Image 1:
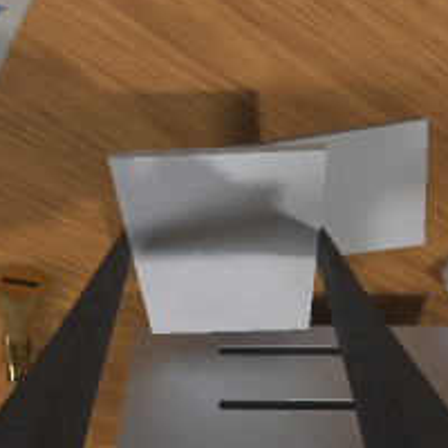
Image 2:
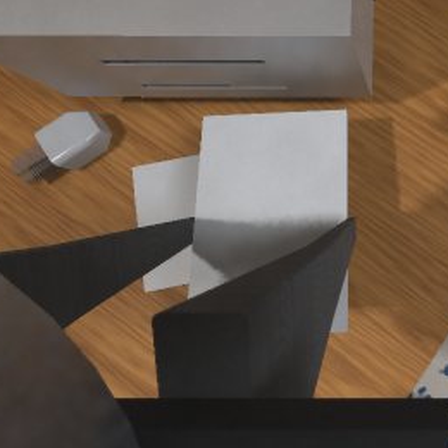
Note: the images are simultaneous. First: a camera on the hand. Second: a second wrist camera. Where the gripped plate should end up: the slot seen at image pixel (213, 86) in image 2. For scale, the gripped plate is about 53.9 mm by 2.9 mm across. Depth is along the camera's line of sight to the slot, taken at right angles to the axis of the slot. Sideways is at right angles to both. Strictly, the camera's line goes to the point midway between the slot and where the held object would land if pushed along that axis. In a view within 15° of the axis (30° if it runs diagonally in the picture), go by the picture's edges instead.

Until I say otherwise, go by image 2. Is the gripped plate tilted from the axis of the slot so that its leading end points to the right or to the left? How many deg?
0°

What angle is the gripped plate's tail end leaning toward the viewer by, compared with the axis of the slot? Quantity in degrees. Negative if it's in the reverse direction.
+6

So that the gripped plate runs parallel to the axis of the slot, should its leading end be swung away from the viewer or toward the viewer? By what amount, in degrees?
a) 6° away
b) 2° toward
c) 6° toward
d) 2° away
c

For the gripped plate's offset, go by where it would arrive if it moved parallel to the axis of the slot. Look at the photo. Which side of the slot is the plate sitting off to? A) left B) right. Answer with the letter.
B

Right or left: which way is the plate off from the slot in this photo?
It's off to the right.

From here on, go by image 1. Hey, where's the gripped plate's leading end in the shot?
(230, 328)

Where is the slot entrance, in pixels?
(296, 350)

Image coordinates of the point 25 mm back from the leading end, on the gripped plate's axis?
(227, 285)

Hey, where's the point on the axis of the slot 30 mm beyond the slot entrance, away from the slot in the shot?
(303, 294)

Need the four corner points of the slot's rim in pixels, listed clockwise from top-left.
(219, 346), (372, 347), (373, 355), (219, 354)

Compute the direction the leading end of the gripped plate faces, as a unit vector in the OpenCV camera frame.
[0.05, 0.70, 0.71]

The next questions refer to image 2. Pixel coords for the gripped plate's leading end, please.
(276, 114)

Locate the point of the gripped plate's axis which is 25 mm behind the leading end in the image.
(273, 177)

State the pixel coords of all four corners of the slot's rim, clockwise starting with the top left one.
(139, 84), (284, 85), (286, 88), (144, 88)

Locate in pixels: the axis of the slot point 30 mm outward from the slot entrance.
(207, 164)

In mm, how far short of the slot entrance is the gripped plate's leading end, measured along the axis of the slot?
10 mm

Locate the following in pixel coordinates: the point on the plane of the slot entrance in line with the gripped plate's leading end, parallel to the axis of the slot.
(277, 88)

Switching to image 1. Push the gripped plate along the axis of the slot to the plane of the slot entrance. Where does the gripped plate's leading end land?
(230, 345)
